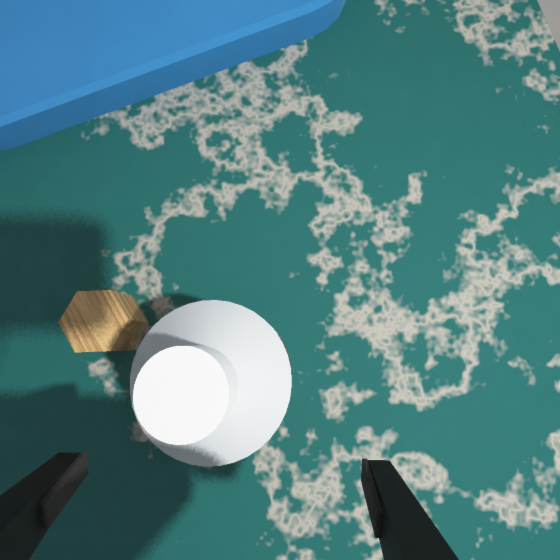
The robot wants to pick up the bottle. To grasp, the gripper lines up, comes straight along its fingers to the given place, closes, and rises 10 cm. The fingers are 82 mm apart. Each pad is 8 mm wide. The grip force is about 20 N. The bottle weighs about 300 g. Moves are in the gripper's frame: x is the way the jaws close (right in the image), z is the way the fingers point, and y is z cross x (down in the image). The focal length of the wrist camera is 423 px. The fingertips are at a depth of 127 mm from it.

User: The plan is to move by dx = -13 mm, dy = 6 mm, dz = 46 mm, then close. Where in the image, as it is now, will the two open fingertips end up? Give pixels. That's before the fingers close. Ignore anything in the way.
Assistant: (109, 405) and (308, 410)

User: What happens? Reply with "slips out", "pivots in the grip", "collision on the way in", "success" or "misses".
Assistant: success

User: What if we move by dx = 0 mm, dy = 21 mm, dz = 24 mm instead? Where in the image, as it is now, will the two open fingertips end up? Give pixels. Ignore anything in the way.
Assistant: (123, 471) and (347, 477)
